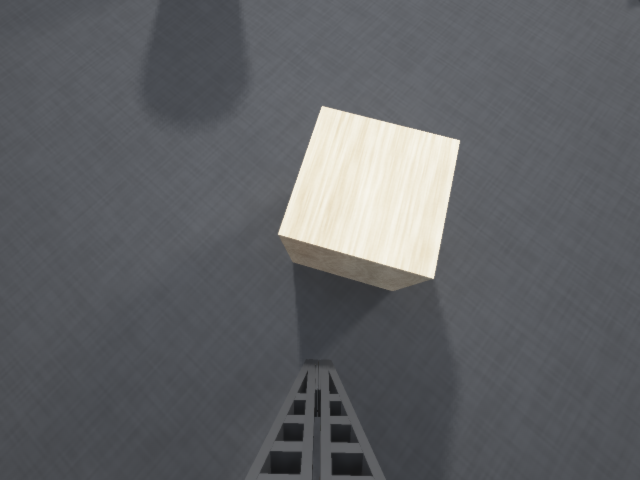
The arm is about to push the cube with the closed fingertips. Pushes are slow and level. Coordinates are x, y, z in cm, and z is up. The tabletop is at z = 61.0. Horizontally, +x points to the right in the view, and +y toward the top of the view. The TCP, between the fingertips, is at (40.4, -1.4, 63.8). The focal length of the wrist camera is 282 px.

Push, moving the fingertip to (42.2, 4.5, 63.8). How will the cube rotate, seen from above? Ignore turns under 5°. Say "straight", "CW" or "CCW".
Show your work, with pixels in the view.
The push goes from (318, 372) to (351, 251).
In the view, it goes mostly up.
The center of mass is at (362, 211).
The push's line passes through the center of mass.
Pushing up, through the center of mass, slides it with almost no turn.
Answer: straight
